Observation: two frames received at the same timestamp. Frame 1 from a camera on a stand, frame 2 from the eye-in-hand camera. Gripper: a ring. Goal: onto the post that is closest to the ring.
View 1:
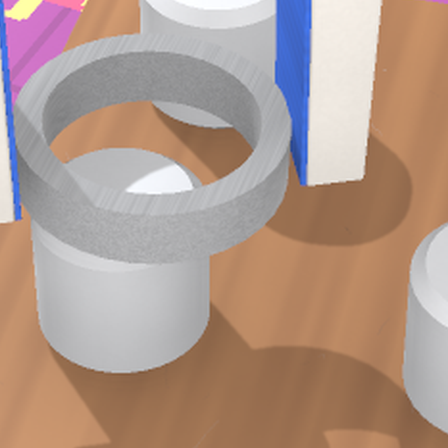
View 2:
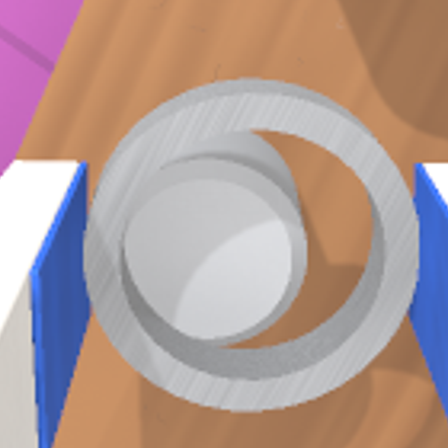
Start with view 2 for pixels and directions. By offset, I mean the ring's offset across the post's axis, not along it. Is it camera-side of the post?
Yes.

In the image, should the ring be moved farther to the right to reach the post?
No

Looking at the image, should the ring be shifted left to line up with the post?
Yes

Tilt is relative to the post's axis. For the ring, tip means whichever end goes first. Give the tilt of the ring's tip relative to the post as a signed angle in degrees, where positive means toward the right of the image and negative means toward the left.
-2.5°

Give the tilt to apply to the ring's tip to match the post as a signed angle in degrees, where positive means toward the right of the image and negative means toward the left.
+2.5°

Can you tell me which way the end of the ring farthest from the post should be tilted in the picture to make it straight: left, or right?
Left
